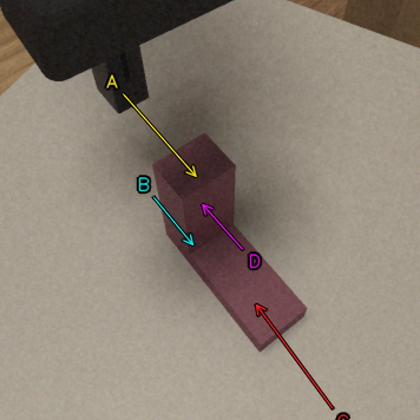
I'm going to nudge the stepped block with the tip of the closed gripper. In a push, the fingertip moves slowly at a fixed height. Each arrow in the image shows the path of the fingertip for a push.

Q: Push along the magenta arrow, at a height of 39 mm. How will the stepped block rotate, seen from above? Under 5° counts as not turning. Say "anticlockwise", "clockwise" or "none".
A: none
